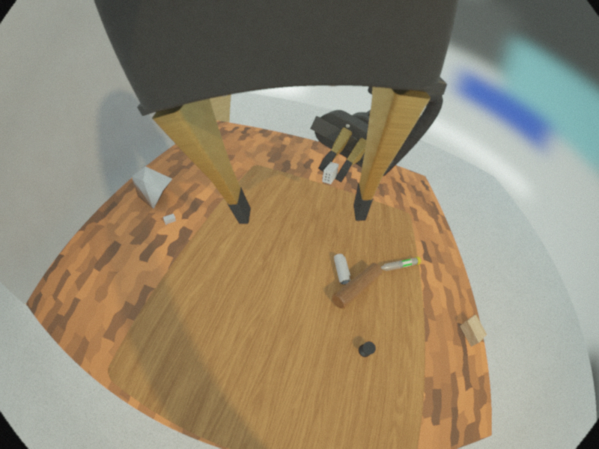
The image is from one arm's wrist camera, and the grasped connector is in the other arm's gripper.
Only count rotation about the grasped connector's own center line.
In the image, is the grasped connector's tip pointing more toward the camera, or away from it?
toward

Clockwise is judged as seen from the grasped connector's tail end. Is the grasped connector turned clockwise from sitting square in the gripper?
yes

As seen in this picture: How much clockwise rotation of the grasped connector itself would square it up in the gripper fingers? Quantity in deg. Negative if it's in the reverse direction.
18
